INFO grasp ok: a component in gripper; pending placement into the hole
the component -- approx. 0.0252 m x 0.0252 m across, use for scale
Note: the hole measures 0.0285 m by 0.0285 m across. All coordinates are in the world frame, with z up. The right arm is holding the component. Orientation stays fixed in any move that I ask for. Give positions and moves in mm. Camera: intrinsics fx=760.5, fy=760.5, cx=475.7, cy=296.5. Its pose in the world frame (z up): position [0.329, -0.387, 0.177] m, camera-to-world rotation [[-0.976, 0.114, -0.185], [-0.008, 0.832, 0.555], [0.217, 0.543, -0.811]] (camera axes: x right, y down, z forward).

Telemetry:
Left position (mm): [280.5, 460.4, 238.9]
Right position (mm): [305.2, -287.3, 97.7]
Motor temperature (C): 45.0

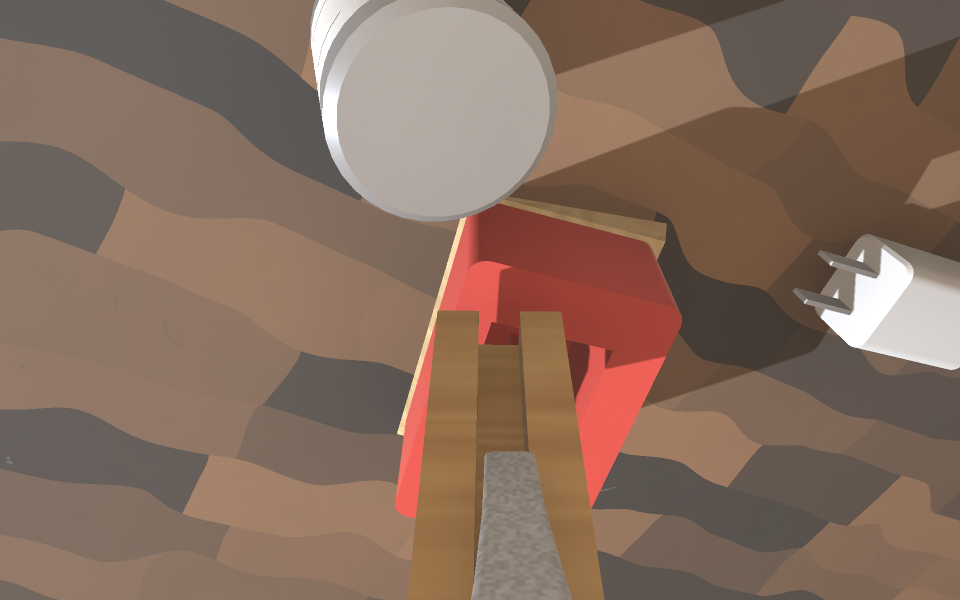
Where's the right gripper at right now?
[305.2, -287.3, 97.7]
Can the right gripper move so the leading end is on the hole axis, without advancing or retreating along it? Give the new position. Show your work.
Now at [305.2, -287.3, 97.7]
Move by [-8.3, 13.8, 2.7]
x: 305.2 - 8.3 = 296.9
y: -287.3 + 13.8 = -273.5
z: 97.7 + 2.7 = 100.4
Answer: [296.9, -273.5, 100.4]
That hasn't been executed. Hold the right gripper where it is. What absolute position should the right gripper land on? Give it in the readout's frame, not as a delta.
[305.2, -287.3, 97.7]
